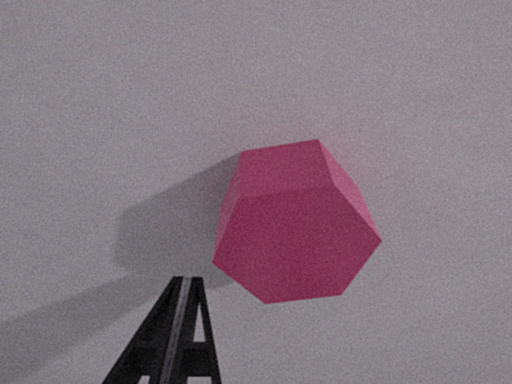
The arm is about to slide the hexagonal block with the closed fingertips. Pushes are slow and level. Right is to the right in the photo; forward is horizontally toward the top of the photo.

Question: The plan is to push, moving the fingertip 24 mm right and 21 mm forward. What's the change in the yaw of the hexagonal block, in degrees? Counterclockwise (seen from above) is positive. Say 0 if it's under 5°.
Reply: 0
